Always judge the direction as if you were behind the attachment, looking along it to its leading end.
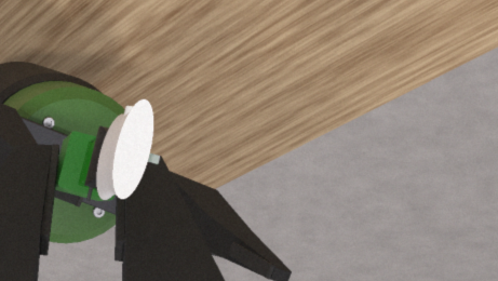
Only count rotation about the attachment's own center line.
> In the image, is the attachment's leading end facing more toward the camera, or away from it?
away
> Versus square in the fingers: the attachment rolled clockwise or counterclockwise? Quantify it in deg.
clockwise, 10 degrees
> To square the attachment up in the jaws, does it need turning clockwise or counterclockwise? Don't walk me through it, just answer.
counterclockwise
